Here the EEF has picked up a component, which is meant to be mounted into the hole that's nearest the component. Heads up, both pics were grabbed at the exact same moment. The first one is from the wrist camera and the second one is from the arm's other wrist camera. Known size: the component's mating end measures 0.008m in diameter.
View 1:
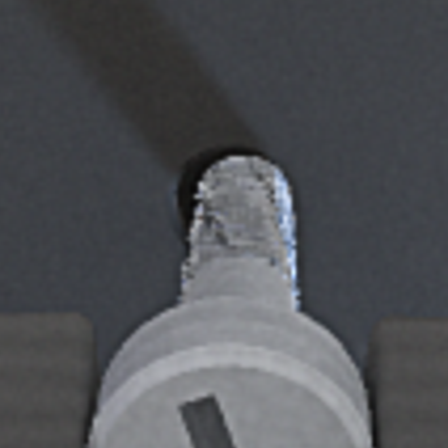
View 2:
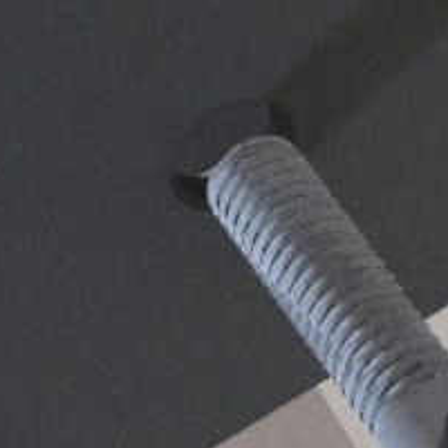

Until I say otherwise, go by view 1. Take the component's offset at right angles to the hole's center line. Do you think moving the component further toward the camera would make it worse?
Yes

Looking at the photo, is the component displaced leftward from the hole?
No
